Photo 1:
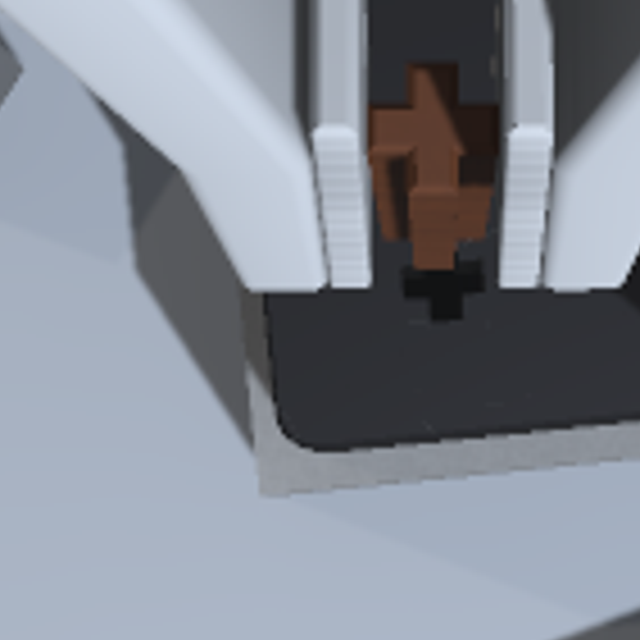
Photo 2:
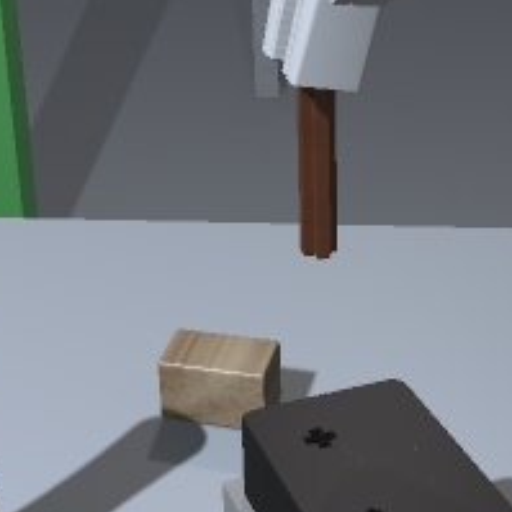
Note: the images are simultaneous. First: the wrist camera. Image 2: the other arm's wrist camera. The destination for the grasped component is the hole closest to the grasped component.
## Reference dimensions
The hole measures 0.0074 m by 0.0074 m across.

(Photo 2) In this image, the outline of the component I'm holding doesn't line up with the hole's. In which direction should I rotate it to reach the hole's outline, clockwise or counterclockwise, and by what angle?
Counterclockwise, 5°.

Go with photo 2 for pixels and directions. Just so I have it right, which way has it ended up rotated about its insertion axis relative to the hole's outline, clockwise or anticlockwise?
Clockwise

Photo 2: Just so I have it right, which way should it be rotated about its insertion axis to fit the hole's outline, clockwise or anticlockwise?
Anticlockwise

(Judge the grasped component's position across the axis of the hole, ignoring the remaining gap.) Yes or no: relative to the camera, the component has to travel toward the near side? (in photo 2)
Yes
